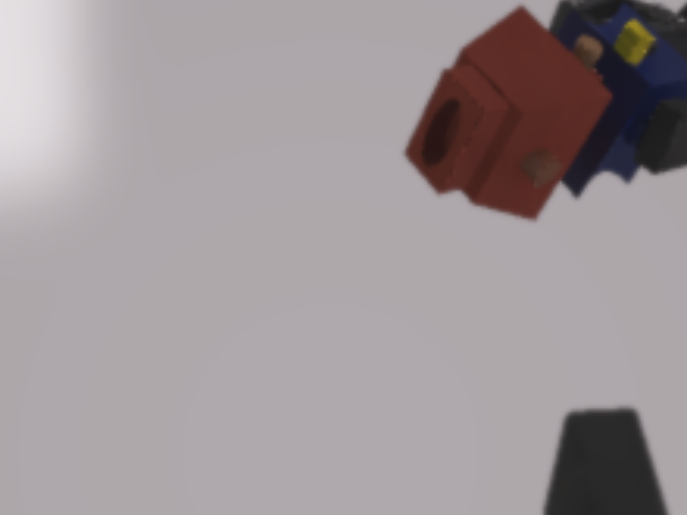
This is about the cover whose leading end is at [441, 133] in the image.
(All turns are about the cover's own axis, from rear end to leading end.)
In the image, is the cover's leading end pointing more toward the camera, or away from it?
Toward

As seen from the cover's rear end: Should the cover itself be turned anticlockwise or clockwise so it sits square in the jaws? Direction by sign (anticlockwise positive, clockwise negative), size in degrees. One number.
-11
